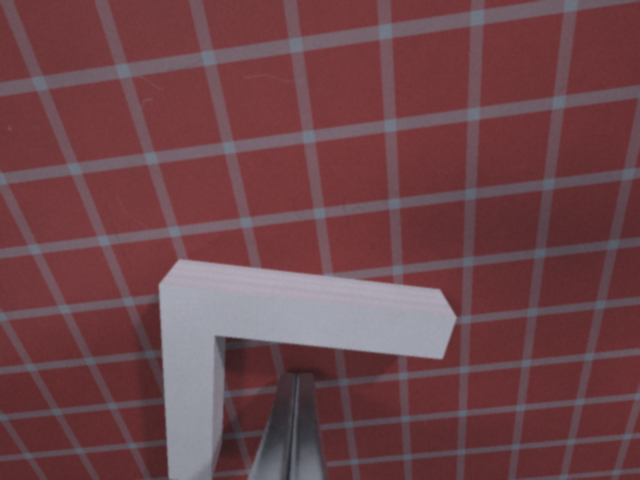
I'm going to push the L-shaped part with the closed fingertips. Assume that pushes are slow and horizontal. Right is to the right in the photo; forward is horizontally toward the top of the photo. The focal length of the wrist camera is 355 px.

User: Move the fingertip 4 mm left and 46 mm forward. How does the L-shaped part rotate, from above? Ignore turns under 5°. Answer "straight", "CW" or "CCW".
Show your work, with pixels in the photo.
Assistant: The push goes from [297, 382] to [282, 273].
In the photo, it goes mostly up.
The center of mass is at [255, 350]. Projected to the push's height, it's at [257, 342].
The push's line passes right of the center of mass.
Pushing up, right of the center of mass, turns it counterclockwise.
Answer: CCW

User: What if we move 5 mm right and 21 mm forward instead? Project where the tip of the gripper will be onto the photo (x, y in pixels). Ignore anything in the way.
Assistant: [309, 335]
